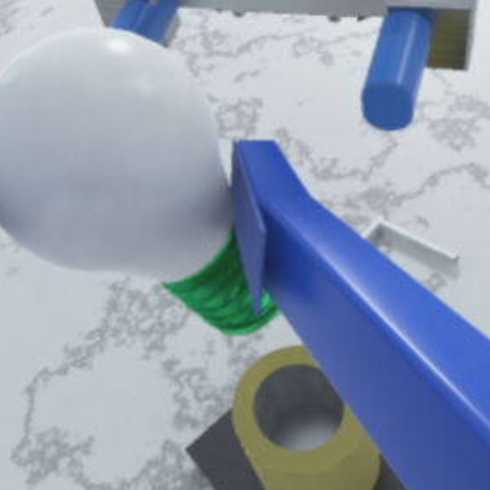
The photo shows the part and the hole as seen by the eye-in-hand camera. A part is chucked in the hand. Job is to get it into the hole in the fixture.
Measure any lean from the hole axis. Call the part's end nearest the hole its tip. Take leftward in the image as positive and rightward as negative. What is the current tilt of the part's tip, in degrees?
-19.6°
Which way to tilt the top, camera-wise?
Toward the camera.
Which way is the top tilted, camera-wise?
Away from the camera.
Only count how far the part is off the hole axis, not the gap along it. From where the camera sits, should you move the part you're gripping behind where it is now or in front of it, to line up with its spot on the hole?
Behind
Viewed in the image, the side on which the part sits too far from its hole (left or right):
Left
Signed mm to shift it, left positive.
-1.1 mm
